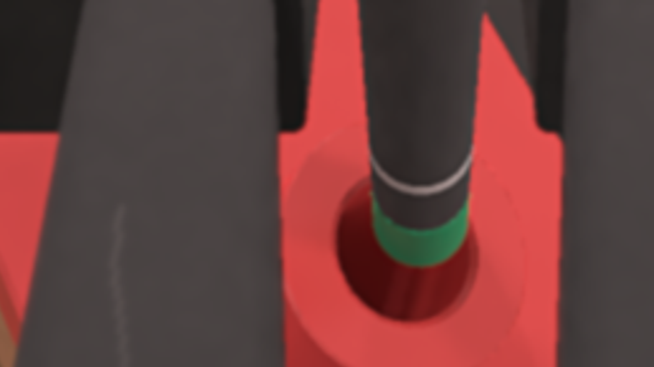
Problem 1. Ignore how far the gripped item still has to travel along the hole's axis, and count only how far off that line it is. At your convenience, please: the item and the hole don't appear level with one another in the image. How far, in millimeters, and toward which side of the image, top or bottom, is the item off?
Toward the top, 1.9 mm

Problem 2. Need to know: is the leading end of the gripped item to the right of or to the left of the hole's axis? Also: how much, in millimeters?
0.7 mm right

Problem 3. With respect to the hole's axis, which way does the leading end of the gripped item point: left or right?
Right

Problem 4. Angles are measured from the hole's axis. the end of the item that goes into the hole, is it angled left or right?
right
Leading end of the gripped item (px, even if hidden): (420,220)
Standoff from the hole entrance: 3.1 mm
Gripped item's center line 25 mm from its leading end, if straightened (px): (505,143)
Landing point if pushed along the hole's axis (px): (411,229)
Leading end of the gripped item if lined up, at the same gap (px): (415,237)
